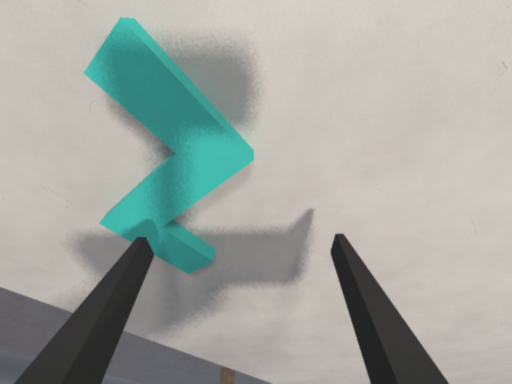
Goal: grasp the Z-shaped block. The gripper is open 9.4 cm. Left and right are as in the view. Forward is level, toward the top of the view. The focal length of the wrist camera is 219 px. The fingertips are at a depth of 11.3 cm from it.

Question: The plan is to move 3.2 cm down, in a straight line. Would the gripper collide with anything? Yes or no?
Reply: Yes

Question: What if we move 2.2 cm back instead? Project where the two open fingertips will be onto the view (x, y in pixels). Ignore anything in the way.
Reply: (161, 270) and (324, 267)

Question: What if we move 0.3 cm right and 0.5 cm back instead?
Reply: (157, 251) and (335, 249)

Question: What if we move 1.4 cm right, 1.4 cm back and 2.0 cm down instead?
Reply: (191, 234) and (342, 232)

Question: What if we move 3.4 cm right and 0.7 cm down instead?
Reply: (218, 234) and (392, 231)

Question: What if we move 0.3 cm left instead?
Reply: (144, 245) and (327, 242)

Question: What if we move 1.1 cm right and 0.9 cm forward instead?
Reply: (166, 233) and (358, 230)
